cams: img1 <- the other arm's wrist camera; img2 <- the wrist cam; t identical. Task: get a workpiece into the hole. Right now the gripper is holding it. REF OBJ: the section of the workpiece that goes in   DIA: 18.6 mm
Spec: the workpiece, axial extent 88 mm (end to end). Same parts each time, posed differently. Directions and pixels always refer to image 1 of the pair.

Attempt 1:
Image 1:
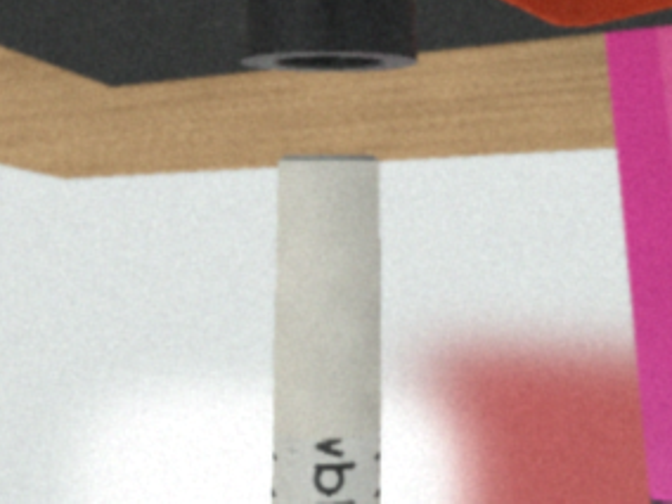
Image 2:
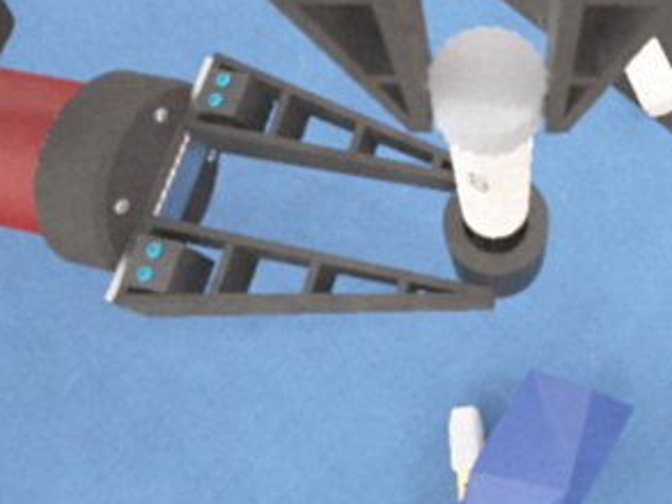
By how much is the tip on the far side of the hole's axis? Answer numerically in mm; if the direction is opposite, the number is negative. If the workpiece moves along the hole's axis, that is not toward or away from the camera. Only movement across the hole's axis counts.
0.0
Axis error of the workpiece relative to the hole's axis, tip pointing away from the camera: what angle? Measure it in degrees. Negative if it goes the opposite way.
0
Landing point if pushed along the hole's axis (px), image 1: [329, 63]
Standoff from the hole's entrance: 16.8 mm

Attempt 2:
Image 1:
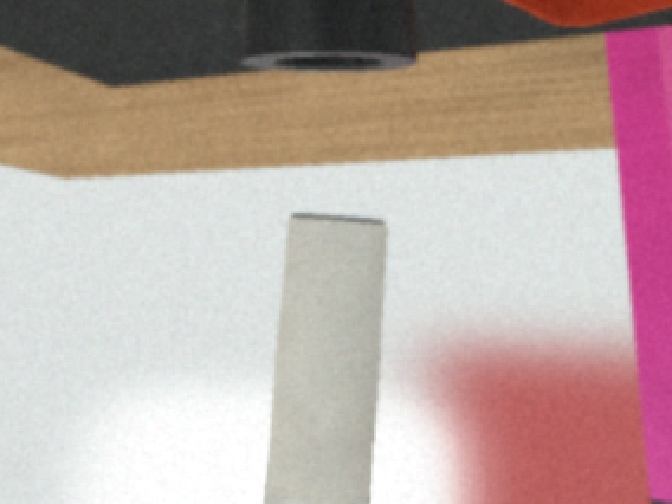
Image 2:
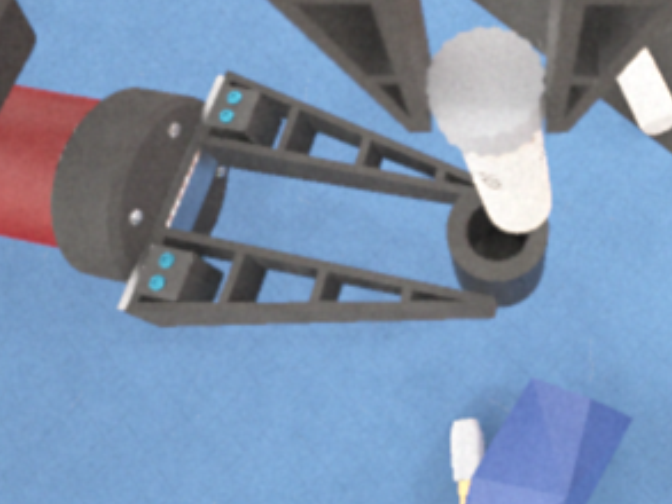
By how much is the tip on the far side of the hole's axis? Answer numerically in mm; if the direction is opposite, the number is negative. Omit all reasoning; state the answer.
6.3
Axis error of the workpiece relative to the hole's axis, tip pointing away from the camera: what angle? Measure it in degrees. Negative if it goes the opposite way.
4
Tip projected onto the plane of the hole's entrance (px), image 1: [339, 66]
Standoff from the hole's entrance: 27.6 mm
